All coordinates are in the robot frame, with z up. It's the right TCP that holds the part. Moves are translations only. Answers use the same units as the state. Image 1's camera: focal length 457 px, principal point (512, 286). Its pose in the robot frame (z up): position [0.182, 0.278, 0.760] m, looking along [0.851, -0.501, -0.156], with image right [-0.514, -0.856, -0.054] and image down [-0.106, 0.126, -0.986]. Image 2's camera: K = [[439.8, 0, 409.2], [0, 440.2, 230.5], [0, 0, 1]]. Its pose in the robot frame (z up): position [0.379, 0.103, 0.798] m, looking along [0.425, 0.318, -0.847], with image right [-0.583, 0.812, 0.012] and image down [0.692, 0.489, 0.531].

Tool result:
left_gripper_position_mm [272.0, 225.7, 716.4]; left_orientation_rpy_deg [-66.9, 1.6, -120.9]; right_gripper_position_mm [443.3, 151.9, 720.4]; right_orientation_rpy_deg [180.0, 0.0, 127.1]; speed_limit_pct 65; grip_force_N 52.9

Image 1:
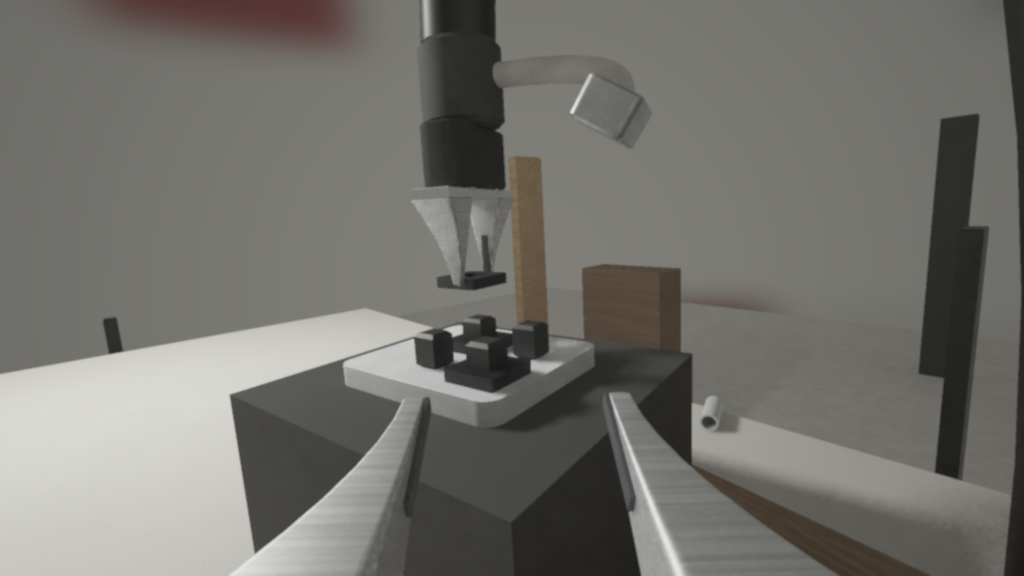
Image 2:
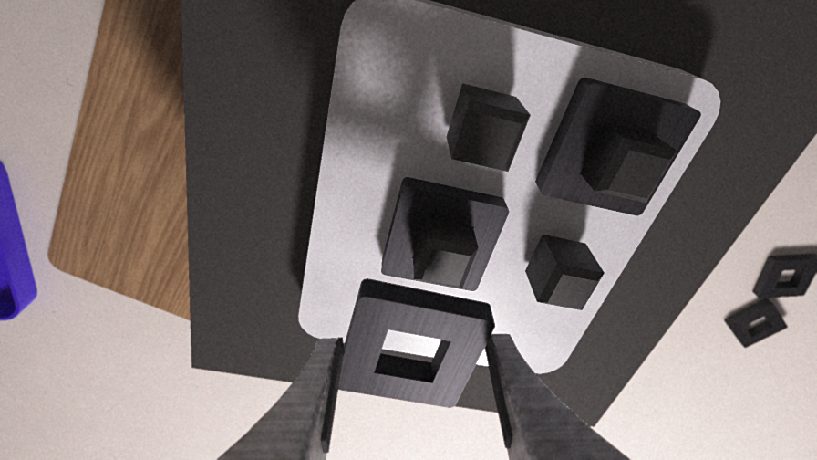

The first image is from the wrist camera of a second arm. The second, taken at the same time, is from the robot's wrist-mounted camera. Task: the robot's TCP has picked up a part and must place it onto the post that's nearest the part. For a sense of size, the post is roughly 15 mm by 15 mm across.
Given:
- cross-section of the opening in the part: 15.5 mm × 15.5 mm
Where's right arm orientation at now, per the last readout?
[180.0, 0.0, 127.1]

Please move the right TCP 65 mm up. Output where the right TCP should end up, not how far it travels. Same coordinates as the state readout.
[443.3, 151.9, 785.4]
